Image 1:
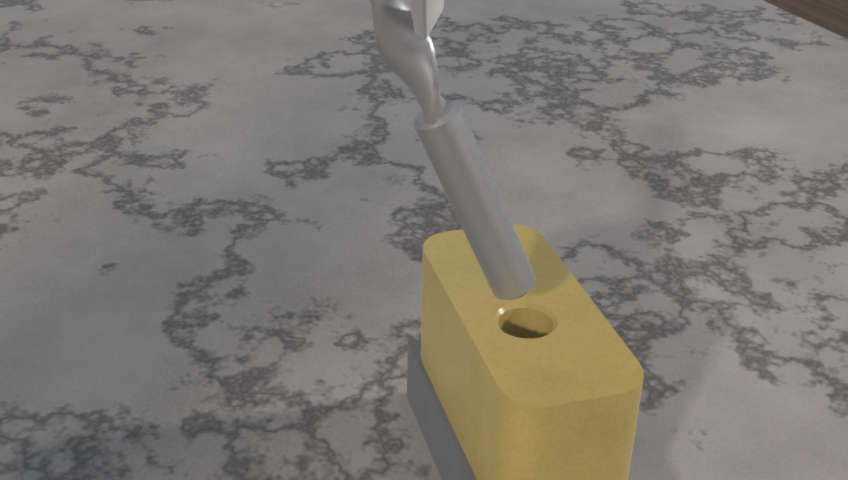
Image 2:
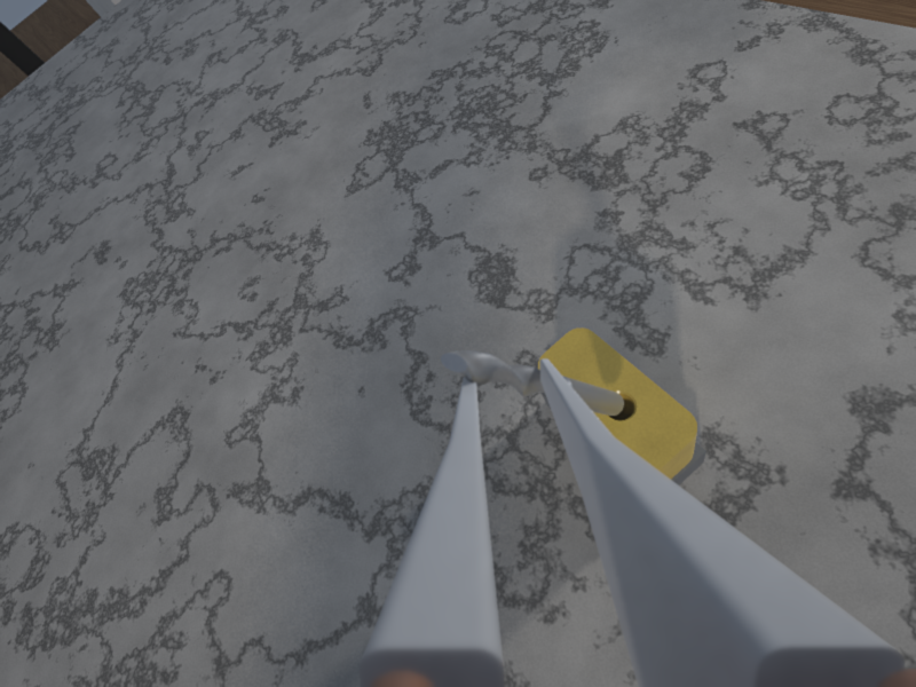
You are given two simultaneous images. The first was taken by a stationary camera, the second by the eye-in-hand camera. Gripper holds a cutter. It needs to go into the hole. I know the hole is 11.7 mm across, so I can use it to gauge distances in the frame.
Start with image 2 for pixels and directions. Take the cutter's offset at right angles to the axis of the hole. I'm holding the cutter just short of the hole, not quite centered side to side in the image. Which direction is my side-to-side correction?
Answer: Rightward.
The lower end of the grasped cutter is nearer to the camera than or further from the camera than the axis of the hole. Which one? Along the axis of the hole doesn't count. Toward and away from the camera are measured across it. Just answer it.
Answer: nearer
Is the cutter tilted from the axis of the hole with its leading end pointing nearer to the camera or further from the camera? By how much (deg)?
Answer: further, 11 deg
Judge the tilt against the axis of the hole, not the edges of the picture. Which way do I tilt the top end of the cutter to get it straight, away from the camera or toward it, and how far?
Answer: Away from the camera, 11 degrees
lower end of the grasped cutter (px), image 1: (515, 287)
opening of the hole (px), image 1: (525, 320)
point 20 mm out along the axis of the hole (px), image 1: (532, 238)
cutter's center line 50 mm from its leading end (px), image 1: (421, 82)
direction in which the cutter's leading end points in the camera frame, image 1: [0.38, 0.77, 0.51]
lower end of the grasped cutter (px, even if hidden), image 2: (613, 403)
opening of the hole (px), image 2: (619, 406)
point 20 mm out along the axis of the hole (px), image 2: (615, 386)
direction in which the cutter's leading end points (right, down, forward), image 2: [0.63, 0.19, 0.75]
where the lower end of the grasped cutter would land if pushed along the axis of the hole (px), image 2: (614, 412)
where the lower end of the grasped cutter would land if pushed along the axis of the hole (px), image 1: (512, 323)
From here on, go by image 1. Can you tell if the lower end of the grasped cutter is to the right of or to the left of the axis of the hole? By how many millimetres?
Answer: left, 2.6 mm
